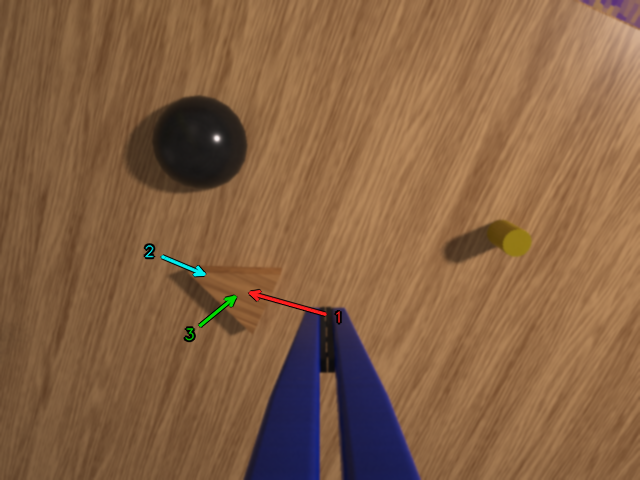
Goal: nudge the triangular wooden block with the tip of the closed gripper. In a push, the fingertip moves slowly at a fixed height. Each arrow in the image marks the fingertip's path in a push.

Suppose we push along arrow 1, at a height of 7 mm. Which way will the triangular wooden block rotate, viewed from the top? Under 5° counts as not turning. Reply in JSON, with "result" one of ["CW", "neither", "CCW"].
{"result": "neither"}
